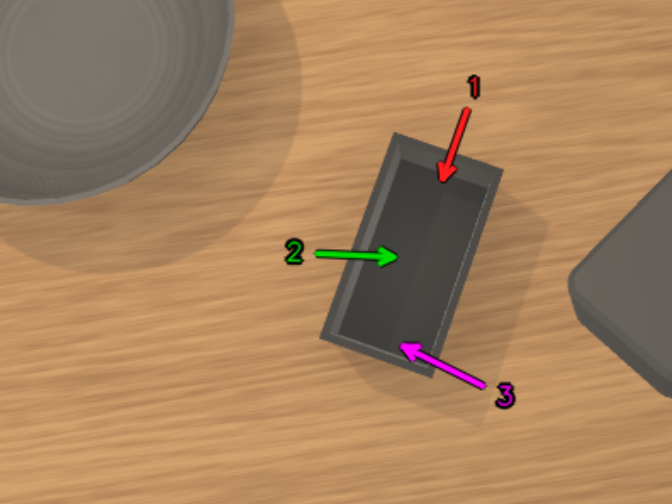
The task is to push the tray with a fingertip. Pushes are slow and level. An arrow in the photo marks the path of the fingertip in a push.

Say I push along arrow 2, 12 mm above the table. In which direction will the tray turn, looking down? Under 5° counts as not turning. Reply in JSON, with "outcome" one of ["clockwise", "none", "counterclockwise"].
{"outcome": "none"}
